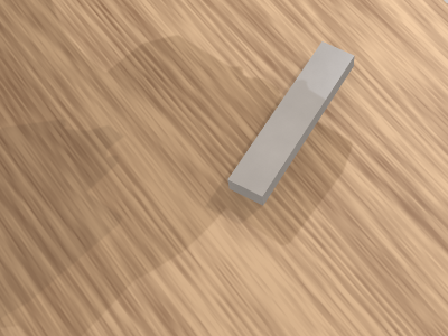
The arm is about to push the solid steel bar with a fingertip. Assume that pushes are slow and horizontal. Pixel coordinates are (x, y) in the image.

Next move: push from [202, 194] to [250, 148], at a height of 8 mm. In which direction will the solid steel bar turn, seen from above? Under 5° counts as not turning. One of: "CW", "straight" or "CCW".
straight
